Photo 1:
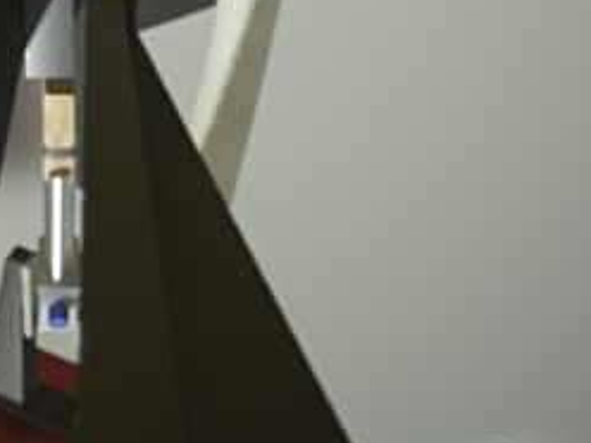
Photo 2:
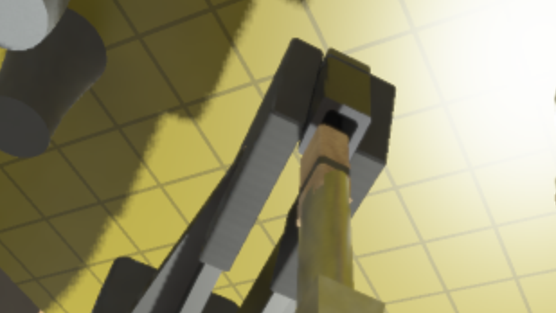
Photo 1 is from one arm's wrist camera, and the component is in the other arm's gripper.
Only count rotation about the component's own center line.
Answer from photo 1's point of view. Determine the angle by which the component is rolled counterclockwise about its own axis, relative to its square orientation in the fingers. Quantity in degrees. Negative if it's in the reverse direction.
27.4
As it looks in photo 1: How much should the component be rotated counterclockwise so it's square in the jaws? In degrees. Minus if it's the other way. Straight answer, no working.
-27.4
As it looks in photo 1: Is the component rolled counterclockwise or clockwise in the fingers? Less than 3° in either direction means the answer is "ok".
counterclockwise
